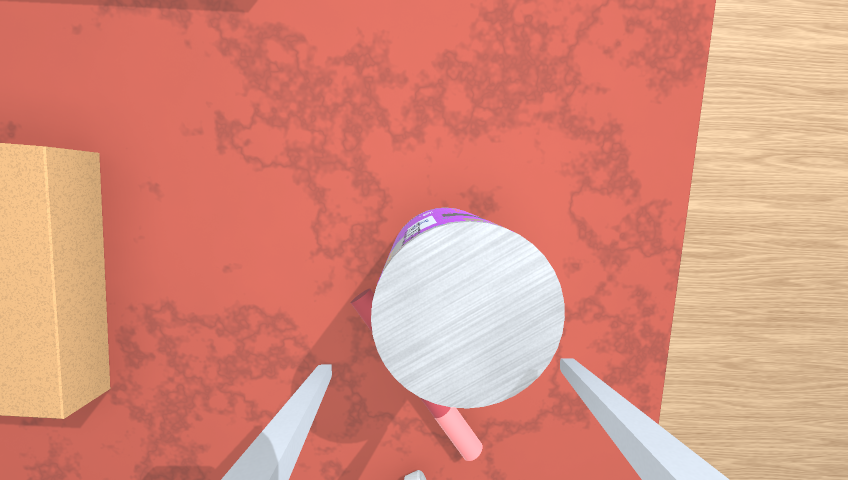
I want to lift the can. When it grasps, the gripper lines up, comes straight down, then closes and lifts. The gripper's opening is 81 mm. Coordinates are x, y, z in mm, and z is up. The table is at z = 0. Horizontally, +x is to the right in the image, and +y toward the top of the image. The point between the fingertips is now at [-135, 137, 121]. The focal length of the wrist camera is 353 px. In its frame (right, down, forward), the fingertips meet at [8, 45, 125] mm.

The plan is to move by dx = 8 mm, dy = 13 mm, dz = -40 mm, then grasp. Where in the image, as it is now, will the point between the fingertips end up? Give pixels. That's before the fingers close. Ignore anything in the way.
[455, 297]

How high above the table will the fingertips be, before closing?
81 mm

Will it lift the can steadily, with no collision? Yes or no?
Yes

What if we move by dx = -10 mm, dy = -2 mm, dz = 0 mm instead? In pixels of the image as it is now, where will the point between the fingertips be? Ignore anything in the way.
[419, 371]

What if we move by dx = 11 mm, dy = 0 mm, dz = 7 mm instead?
[480, 376]

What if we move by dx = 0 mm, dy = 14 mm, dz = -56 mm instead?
[437, 284]

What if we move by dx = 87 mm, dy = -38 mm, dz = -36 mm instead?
[622, 403]

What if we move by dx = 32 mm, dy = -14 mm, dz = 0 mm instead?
[533, 401]

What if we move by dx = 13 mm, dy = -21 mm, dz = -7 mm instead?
[479, 408]

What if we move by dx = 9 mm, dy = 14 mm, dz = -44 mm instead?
[457, 293]

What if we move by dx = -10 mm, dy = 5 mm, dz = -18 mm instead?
[418, 333]
